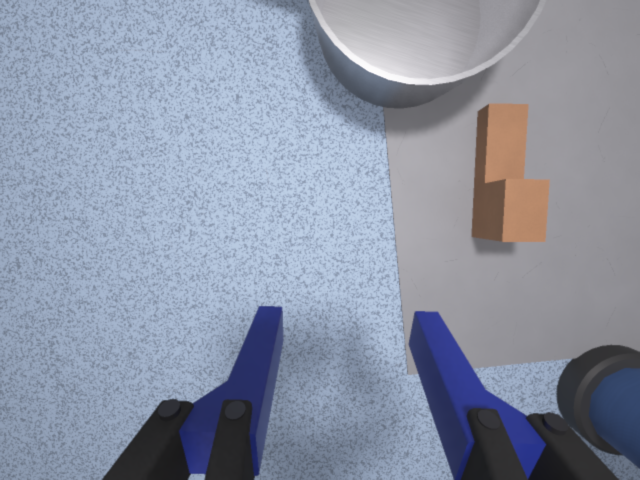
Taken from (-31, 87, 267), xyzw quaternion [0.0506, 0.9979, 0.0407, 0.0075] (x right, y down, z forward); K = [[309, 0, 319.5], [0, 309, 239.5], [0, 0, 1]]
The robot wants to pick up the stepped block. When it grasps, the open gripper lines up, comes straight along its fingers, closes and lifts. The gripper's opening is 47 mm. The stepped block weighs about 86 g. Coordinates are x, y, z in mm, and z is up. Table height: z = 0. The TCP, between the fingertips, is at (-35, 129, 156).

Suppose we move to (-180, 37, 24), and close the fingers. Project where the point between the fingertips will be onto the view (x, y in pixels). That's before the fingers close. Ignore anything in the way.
(512, 128)

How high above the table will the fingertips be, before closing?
24 mm

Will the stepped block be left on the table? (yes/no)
yes

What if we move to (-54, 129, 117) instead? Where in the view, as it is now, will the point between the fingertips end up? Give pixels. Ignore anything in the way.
(378, 294)

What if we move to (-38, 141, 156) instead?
(358, 358)

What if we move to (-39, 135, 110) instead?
(348, 305)

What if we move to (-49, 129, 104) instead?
(364, 289)

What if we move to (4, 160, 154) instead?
(251, 413)

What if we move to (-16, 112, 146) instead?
(291, 282)

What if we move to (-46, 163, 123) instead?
(371, 367)

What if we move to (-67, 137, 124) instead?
(409, 312)
